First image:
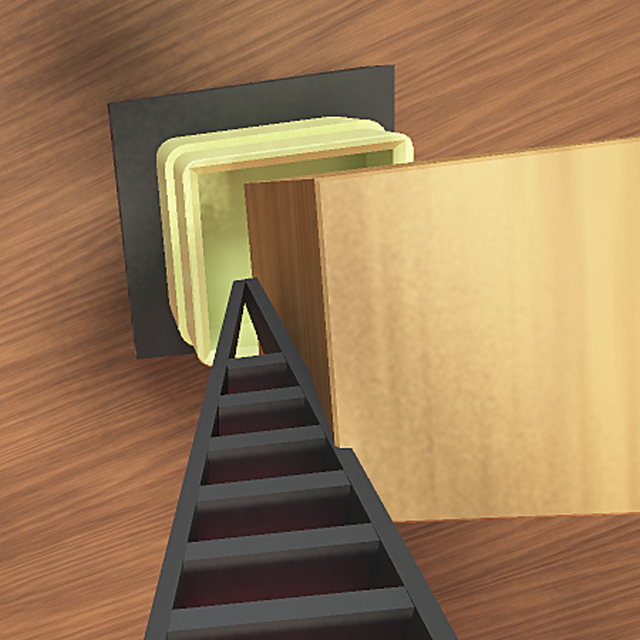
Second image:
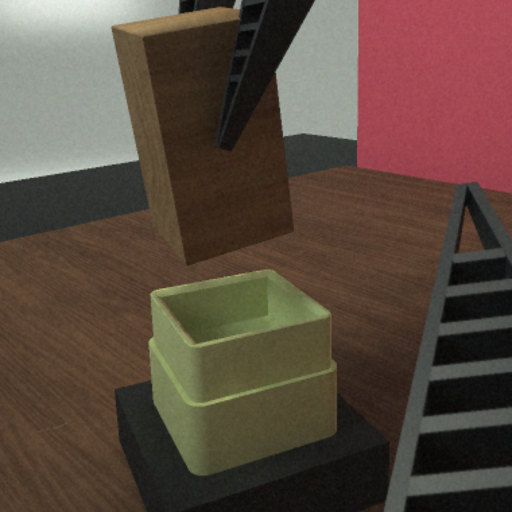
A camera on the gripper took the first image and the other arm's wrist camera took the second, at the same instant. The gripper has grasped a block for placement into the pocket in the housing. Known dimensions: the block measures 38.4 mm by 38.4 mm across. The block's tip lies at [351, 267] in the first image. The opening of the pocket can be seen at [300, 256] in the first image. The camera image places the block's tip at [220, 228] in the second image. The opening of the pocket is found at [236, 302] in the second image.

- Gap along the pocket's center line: 27.6 mm

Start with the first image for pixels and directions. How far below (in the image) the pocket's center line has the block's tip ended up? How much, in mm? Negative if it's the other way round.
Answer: -4.2

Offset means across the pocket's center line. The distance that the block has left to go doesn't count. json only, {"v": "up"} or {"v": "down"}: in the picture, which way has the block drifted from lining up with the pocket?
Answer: {"v": "up"}

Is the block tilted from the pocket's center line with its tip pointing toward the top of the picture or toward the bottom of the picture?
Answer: Down

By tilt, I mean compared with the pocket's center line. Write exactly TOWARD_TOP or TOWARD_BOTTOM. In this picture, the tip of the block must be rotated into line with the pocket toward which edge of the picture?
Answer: TOWARD_TOP

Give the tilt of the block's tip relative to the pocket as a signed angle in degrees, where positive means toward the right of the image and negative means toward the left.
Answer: +6°

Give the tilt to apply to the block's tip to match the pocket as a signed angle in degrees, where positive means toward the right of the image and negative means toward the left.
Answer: -6°
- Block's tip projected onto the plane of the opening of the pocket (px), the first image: [309, 239]
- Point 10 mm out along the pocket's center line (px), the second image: [235, 276]
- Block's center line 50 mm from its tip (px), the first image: [446, 308]
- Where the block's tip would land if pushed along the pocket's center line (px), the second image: [224, 301]

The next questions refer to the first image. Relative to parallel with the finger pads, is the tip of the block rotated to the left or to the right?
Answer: Right
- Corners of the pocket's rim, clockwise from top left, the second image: [159, 292], [267, 272], [320, 312], [197, 340]
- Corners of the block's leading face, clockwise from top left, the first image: [245, 185], [448, 159], [458, 350], [262, 366]
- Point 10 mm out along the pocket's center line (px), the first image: [312, 266]

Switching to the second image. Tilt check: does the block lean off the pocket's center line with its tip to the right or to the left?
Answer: Right
